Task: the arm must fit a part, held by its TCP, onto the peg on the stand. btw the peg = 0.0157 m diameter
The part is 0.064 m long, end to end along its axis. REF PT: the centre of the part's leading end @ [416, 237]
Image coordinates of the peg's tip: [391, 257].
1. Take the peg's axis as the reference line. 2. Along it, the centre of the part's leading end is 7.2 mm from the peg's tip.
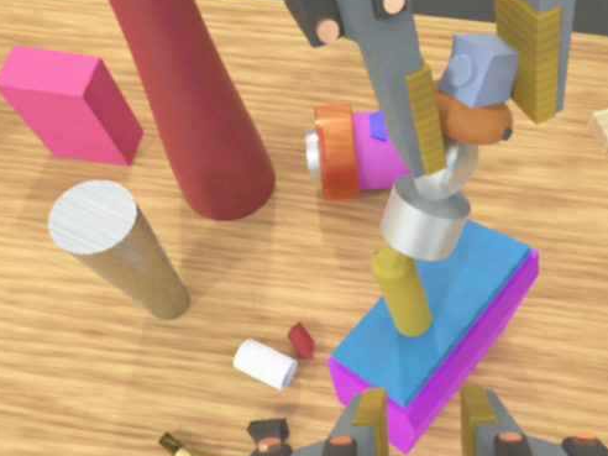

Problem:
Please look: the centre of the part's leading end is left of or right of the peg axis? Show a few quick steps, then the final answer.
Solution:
Leading end at [416, 237], peg at [391, 257]
Gap along the axis ≈ 7.2 mm
Pushed straight on, it lands at [420, 250]
Its miss has a component of 29.8 px right
Scale that way ≈ 2.81 px/mm
Offset = 29.8 / 2.81 = 10.6 mm
=> right

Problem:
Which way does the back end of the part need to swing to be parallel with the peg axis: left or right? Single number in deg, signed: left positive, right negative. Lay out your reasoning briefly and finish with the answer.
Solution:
Leading end at [416, 237]
50 mm back along its center line: [472, 95]
If it were straight, that would be at [382, 115]
The difference has a component of 97.1 px right
At about 3.65 px/mm, that's 97.1 / 3.65 = 26.6 mm
Its back end leans asin(26.6 / 50) = 32° that way, so its leading end points left
=> 32

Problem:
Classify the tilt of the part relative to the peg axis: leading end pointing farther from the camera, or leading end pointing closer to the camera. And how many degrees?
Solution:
closer, 9°

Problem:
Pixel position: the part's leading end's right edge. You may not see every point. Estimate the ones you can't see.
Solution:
[451, 242]

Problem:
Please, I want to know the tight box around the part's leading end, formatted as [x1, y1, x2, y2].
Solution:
[379, 215, 452, 261]

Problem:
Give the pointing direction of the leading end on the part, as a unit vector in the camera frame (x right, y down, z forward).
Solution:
[-0.29, 0.71, 0.64]

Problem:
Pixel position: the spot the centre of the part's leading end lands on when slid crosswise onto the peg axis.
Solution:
[386, 244]

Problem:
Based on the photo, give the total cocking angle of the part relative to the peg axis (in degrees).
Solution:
33°

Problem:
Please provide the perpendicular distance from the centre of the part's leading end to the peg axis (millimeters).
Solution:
10.7 mm
